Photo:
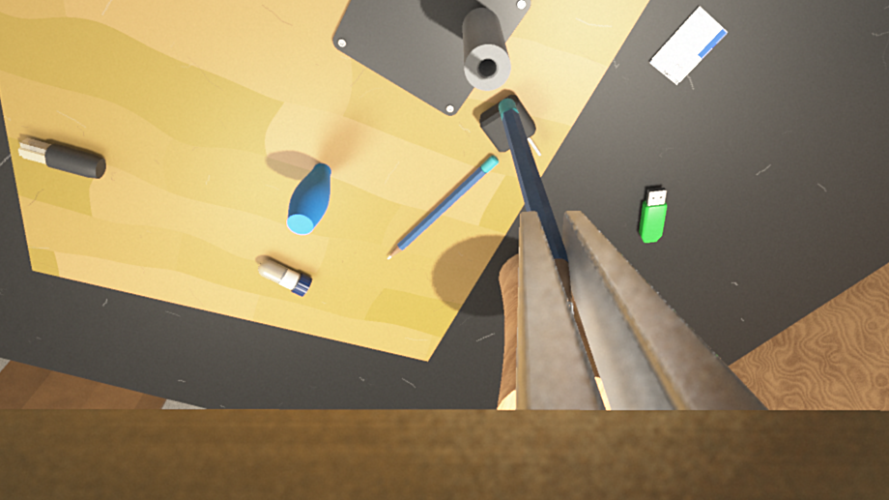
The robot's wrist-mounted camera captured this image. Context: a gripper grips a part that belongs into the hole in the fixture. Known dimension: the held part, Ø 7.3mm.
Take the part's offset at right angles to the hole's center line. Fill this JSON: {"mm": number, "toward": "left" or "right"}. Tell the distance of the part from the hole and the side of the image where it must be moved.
{"mm": 5.4, "toward": "left"}

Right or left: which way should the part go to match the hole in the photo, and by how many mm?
Left, 5.4 mm

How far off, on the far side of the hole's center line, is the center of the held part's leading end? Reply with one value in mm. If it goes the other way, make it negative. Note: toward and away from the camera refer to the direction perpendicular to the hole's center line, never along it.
+8.8

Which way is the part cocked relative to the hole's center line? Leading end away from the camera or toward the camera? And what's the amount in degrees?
Away, 2 degrees

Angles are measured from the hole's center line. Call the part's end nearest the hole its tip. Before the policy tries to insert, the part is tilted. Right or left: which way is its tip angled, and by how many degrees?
Left, 2 degrees

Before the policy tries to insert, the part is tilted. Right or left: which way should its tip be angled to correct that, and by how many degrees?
Right, 2 degrees
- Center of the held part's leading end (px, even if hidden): [506, 105]
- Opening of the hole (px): [487, 68]
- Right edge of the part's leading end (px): [512, 104]
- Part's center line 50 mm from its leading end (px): [523, 160]
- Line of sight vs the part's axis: 23 degrees
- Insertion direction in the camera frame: [-0.03, -0.62, 0.78]
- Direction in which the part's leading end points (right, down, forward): [-0.06, -0.59, 0.81]
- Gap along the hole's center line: 24.6 mm
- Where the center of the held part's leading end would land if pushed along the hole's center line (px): [502, 83]
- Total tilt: 3 degrees
